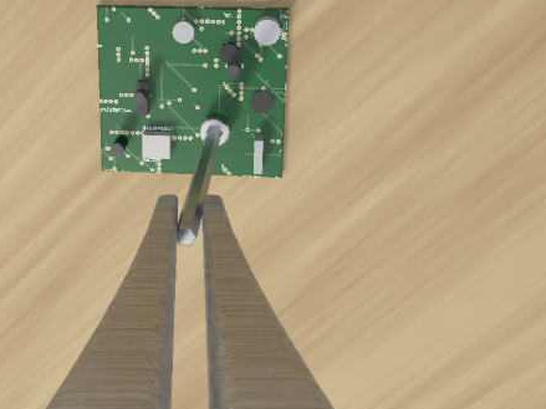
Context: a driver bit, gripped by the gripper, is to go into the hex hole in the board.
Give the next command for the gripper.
It's lined up and straight, so guide it straight in.

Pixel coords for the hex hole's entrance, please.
(214, 132)

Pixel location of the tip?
(212, 137)

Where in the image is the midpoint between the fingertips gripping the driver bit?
(189, 204)

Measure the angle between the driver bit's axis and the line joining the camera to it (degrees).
17

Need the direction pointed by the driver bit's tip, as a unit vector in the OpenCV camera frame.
[0.11, -0.25, 0.96]

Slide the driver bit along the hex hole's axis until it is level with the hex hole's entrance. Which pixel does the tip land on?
(213, 132)

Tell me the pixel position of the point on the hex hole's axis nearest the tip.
(212, 137)

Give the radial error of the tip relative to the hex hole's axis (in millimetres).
0
